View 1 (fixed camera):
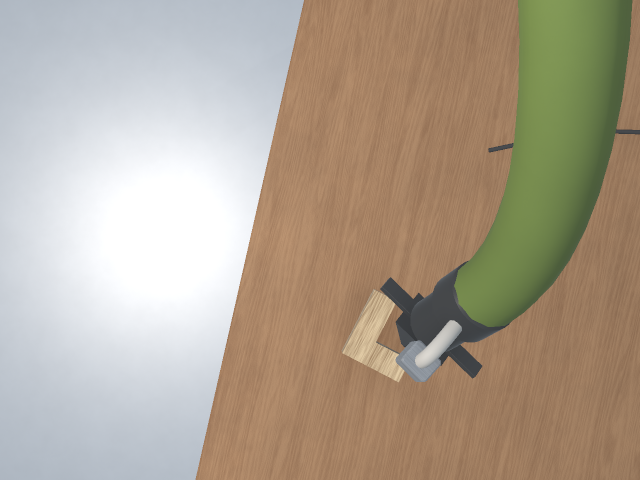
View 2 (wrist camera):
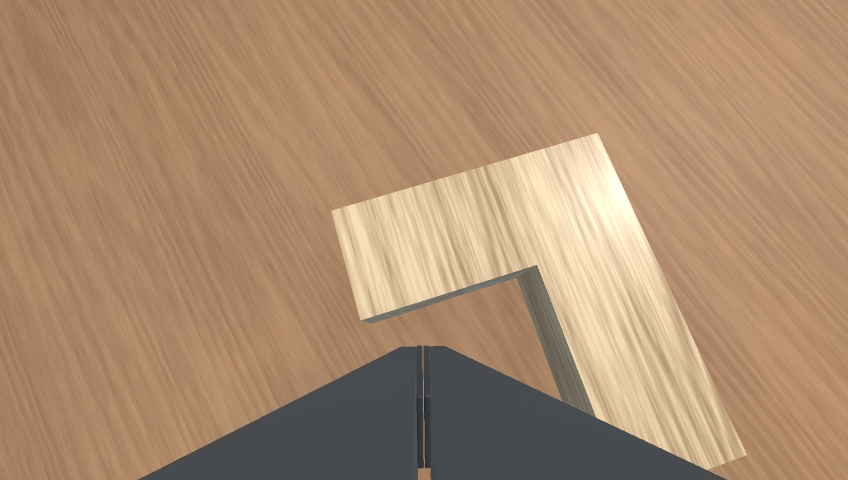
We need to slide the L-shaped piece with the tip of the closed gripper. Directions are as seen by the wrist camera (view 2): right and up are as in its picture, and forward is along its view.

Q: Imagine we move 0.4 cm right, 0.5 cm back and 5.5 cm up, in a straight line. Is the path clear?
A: No
